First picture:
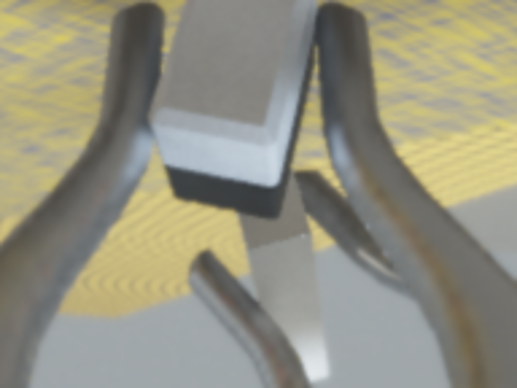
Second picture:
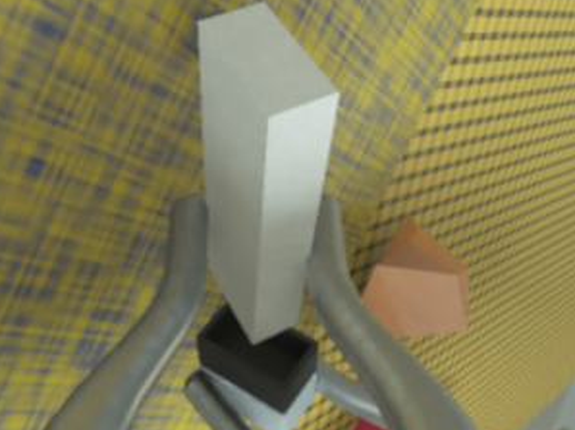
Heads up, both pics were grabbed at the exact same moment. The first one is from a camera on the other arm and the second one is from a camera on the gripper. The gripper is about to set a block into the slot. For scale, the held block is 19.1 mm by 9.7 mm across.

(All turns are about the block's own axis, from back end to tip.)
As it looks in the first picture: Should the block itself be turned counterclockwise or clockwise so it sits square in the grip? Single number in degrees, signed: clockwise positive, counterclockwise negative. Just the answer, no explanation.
-27

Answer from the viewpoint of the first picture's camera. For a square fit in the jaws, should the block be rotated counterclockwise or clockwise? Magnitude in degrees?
27° counterclockwise

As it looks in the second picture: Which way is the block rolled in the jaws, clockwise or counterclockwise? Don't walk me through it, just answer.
counterclockwise

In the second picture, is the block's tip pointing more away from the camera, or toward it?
away
